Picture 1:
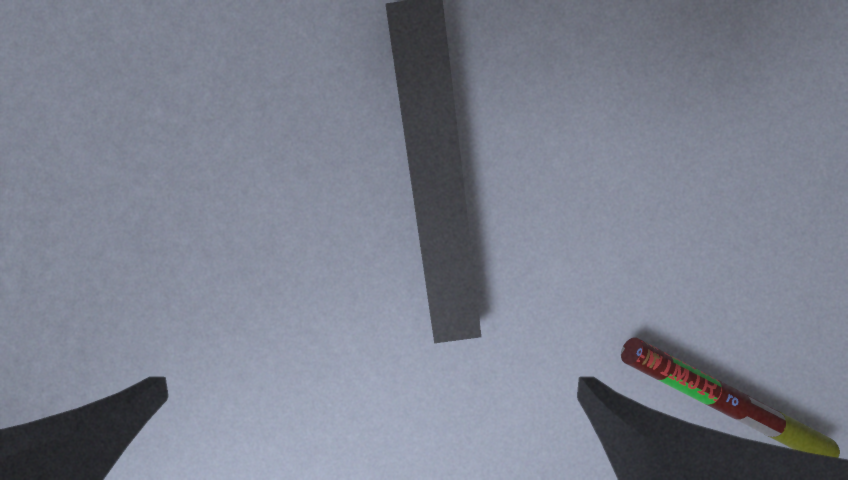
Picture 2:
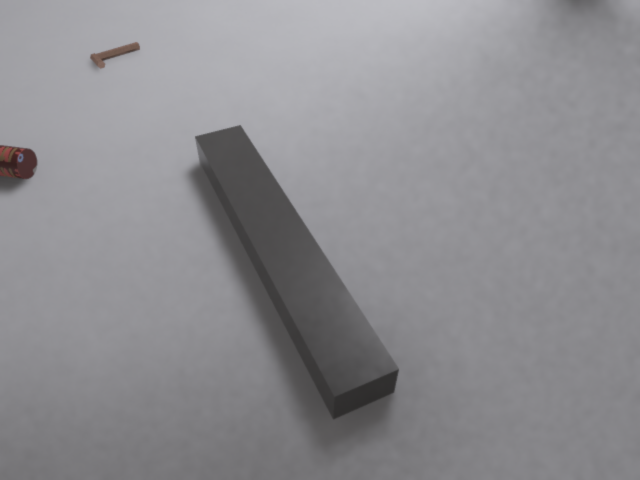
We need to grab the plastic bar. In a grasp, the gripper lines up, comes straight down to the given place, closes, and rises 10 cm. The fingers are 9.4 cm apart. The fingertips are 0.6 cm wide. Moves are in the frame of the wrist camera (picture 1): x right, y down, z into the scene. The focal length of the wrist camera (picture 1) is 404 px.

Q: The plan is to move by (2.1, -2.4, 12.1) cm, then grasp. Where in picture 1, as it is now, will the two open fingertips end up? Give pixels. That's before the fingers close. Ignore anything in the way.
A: (352, 257) and (530, 258)

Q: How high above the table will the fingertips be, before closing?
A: 0.8 cm

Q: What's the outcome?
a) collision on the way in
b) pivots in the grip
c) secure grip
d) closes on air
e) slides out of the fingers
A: c
